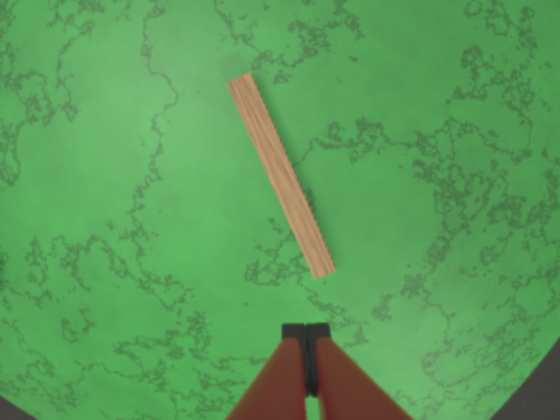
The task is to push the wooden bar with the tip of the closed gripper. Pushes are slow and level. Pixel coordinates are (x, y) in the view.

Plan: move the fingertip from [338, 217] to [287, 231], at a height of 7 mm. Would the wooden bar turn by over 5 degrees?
Yes.

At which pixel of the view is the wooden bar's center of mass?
[284, 180]

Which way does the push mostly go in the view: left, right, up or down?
left
